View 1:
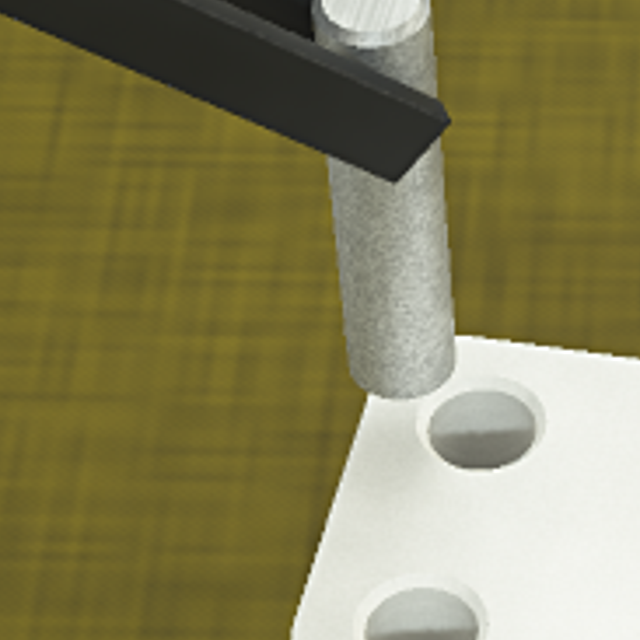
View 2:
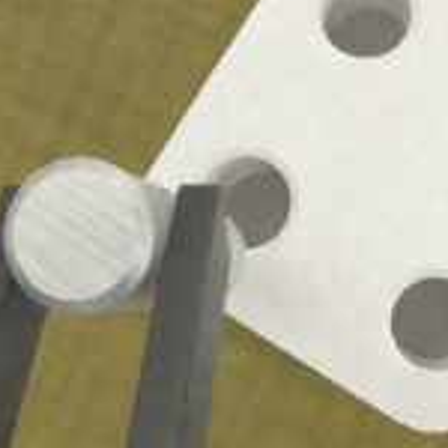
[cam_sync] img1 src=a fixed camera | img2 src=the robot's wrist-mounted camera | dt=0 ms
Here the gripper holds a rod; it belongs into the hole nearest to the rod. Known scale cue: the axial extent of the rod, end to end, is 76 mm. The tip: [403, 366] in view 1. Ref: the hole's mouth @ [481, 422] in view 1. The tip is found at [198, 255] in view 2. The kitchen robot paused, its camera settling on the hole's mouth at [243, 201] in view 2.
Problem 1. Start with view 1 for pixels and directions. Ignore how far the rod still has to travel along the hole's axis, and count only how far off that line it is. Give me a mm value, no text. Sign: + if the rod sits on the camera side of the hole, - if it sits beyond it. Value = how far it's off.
-3.3
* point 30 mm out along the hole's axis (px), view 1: [472, 289]
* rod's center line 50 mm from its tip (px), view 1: [382, 132]
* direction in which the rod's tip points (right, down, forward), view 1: [-0.03, 0.65, 0.76]
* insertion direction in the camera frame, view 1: [-0.03, 0.65, 0.76]
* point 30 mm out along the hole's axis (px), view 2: [217, 186]
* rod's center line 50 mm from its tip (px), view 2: [130, 244]
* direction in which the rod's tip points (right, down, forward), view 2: [0.00, 0.05, 1.00]
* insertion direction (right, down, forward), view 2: [0.00, 0.05, 1.00]
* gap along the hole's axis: 10.6 mm
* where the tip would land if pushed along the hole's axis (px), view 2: [208, 257]
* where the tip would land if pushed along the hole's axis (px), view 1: [407, 412]
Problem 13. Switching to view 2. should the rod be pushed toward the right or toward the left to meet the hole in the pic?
toward the right
